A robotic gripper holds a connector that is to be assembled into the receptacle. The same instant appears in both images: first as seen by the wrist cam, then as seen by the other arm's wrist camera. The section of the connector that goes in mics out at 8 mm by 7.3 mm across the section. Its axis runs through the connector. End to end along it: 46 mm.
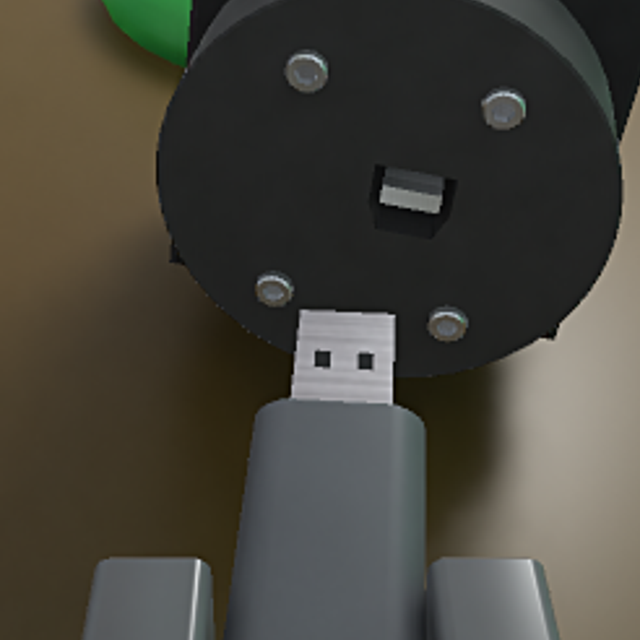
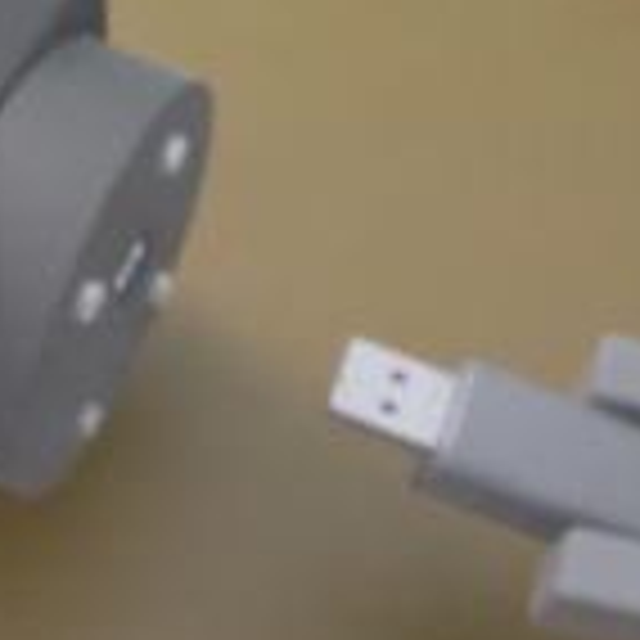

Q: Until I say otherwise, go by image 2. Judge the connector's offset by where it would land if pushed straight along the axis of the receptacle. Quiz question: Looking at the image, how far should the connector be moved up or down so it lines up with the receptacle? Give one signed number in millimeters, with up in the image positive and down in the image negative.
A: +2.7 mm
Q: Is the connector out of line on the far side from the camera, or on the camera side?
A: On the camera side, 3.0 mm.
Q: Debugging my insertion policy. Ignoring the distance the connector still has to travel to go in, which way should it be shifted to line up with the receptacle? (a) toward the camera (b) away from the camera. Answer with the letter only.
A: b
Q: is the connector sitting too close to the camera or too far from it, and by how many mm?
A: too close to the camera, 3.0 mm
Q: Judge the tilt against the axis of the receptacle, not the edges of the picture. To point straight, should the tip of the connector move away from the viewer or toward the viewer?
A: away
